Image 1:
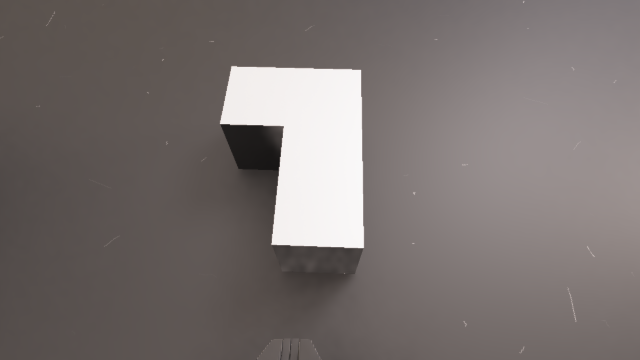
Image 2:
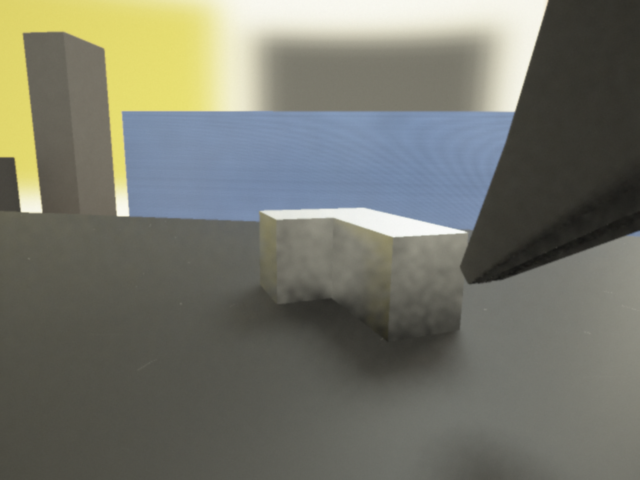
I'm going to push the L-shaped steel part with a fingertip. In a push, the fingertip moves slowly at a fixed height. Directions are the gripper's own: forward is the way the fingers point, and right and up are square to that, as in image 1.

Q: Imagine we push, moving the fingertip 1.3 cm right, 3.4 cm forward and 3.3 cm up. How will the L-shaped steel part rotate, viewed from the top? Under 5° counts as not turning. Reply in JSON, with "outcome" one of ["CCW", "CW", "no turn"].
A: {"outcome": "CCW"}
